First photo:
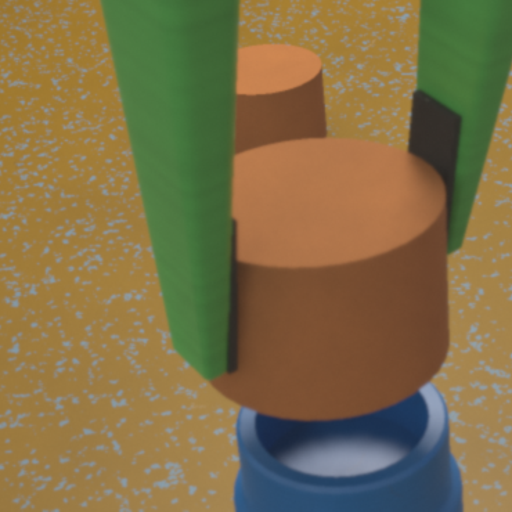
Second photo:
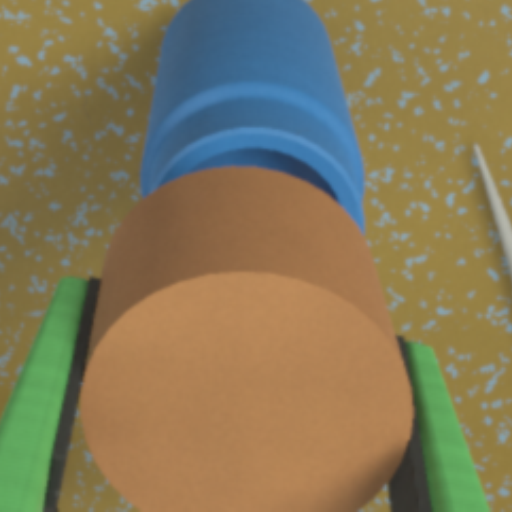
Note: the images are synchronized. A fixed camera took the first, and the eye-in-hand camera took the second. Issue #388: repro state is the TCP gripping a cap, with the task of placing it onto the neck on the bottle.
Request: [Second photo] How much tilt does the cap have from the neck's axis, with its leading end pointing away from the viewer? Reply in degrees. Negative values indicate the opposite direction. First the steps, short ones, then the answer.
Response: Leading end at [237, 288]
20 mm back along its center line: [242, 371]
If it were straight, that would be at [238, 372]
The difference has a component of 1.4 px toward the viewer
At about 5.93 px/mm, that's 1.4 / 5.93 = 0.2 mm
Its rear end leans asin(0.2 / 20) = 1° that way, so its leading end points away from the viewer
Final answer: 1
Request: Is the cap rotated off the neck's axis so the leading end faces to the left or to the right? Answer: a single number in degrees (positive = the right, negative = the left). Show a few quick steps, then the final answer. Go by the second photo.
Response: Leading end at [237, 288]
20 mm back along its center line: [242, 371]
If it were straight, that would be at [238, 372]
The difference has a component of 3.4 px to the right
At about 7.19 px/mm, that's 3.4 / 7.19 = 0.5 mm
Its rear end leans asin(0.5 / 20) = 1° that way, so its leading end points to the left
Final answer: -1
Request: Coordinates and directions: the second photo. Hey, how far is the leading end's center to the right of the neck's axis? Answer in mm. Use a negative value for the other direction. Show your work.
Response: Leading end at [237, 288], neck at [253, 228]
Gap along the axis ≈ 18.2 mm
Pushed straight on, it lands at [236, 227]
Its miss has a component of 16.5 px to the left
Scale that way ≈ 5.72 px/mm
Offset = 16.5 / 5.72 = 2.9 mm
Final answer: -2.9
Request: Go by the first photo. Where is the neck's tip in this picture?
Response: [341, 416]
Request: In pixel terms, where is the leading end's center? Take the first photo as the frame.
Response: [323, 343]
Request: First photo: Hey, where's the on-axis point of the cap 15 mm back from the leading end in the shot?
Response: [317, 269]
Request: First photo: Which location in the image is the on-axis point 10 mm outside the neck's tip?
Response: [337, 372]
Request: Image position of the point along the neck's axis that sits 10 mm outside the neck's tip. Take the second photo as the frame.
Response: [254, 260]
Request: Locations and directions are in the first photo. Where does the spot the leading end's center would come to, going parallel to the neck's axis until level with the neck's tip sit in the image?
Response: [330, 424]
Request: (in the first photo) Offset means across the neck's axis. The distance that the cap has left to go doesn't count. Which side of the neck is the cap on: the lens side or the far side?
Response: the lens side
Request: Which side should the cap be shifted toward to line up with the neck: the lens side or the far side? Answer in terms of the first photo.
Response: the far side
